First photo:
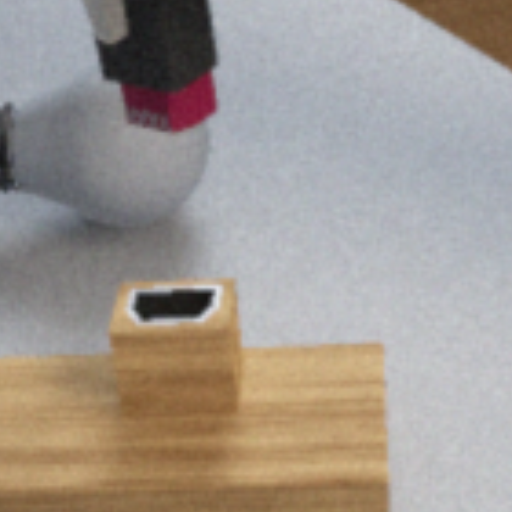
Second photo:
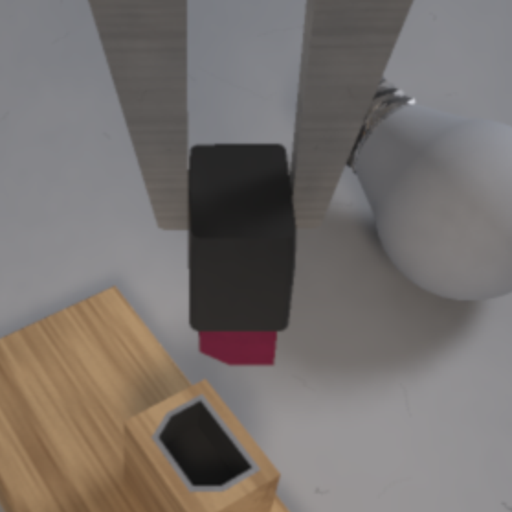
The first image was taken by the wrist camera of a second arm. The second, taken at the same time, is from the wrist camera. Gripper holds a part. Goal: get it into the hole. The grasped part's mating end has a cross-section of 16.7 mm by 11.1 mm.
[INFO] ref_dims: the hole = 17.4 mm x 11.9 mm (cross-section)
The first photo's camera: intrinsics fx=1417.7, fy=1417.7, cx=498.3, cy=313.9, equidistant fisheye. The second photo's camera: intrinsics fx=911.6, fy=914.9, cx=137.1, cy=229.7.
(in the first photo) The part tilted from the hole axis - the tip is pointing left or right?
right
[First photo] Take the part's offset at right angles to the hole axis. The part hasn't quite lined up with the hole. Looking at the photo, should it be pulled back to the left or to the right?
It should be pulled back to the left.
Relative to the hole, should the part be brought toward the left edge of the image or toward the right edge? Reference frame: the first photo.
It should be brought toward the left edge.
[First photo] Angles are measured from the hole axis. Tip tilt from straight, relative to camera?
1.7° away from the camera.
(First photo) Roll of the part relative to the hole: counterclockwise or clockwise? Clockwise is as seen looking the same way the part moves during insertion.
clockwise
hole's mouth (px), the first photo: [172, 304]
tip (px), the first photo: [168, 116]
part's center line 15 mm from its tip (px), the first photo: [156, 46]
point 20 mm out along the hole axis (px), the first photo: [161, 221]
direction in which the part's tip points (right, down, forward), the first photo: [0.04, 0.81, 0.58]
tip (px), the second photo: [234, 322]
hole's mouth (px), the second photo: [200, 447]
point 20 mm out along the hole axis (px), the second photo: [208, 388]
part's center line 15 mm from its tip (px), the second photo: [237, 256]
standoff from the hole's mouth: 43.0 mm
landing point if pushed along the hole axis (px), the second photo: [212, 461]
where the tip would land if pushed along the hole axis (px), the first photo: [190, 303]
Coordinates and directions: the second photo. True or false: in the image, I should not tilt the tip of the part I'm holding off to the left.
False
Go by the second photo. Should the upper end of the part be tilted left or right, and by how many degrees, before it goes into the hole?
Right, 3.8 degrees
